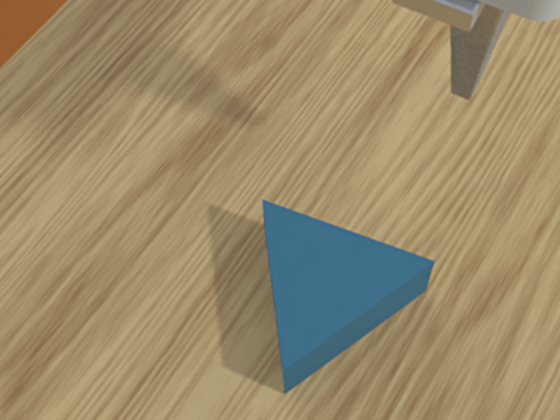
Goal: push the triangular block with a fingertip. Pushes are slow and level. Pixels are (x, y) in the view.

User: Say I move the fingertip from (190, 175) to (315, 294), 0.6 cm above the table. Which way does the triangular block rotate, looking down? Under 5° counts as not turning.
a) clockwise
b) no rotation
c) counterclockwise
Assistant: a
